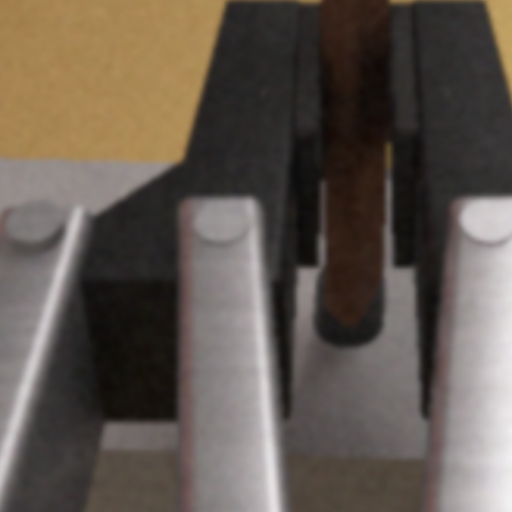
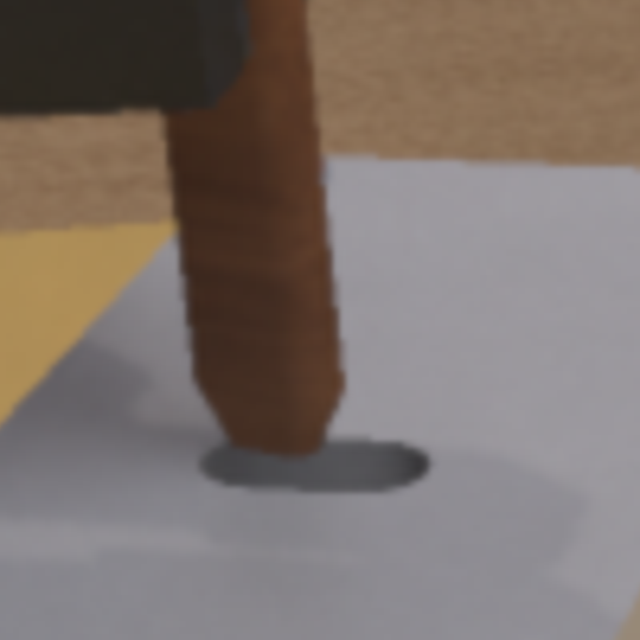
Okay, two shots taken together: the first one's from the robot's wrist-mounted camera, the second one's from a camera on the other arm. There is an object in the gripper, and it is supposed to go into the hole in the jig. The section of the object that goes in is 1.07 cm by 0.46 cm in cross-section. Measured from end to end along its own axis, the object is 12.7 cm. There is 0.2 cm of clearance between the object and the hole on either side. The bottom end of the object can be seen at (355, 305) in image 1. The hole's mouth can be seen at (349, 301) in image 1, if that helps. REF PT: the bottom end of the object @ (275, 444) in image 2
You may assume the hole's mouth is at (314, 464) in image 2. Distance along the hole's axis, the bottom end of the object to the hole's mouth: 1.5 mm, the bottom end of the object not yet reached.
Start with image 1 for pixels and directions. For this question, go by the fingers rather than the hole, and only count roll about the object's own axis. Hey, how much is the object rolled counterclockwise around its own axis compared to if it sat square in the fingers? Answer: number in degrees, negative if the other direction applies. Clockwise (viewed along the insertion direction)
-24

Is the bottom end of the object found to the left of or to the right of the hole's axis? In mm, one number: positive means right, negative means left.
0.7

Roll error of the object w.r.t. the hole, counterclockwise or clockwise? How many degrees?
clockwise, 22 degrees

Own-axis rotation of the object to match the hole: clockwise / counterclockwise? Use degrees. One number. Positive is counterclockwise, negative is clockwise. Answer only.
22

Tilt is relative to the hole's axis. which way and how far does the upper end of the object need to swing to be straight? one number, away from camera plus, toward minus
+3°

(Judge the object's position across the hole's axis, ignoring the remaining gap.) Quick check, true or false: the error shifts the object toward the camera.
True
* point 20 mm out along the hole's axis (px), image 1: (349, 176)
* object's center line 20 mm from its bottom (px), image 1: (355, 185)
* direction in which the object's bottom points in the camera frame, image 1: [0.00, 0.82, 0.58]
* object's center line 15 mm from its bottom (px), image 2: (249, 213)
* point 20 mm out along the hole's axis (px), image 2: (295, 154)
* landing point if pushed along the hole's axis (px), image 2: (277, 467)
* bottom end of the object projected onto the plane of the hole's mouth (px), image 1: (355, 314)

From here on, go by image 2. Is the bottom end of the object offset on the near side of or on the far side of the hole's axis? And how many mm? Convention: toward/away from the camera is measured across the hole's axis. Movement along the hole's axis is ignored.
near side, 0.1 mm
